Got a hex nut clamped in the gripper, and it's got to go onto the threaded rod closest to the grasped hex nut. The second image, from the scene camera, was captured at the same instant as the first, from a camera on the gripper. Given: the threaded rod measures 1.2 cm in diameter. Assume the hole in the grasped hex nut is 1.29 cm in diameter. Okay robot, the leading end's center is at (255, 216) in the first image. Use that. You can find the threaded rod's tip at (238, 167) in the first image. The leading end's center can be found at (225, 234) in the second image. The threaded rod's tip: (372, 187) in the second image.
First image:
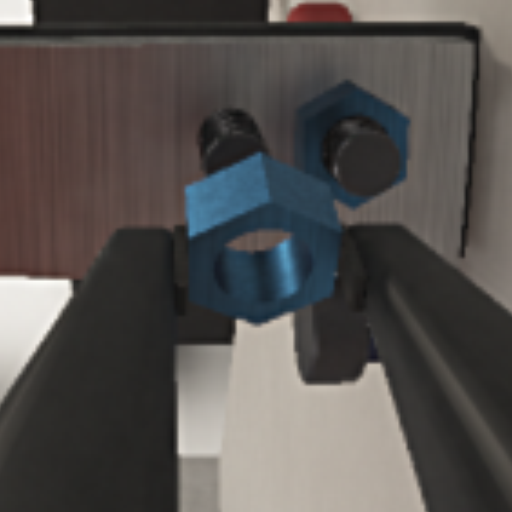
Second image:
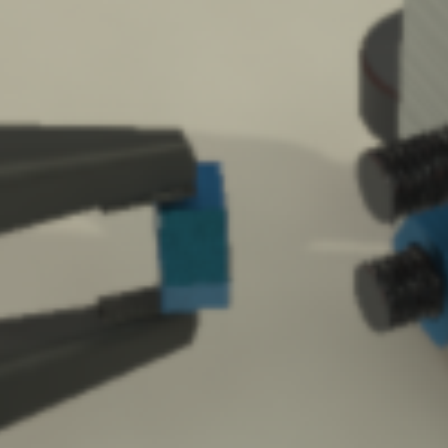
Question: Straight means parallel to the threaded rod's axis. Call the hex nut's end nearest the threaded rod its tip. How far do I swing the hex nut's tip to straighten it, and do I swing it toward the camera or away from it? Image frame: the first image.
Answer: 21°, away from the camera
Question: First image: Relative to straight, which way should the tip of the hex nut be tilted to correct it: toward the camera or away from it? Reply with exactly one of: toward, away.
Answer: away
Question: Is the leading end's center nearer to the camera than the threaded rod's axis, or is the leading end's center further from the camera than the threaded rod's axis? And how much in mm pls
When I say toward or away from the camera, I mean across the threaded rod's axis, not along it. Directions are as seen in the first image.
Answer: Further, 0.3 mm
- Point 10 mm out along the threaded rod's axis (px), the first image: (243, 184)
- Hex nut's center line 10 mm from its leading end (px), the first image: (263, 266)
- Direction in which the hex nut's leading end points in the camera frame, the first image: [-0.02, -0.51, 0.86]
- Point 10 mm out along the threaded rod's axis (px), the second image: (313, 206)
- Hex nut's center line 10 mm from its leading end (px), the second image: (158, 239)
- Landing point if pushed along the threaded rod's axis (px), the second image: (372, 188)
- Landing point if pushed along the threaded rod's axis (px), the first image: (240, 168)
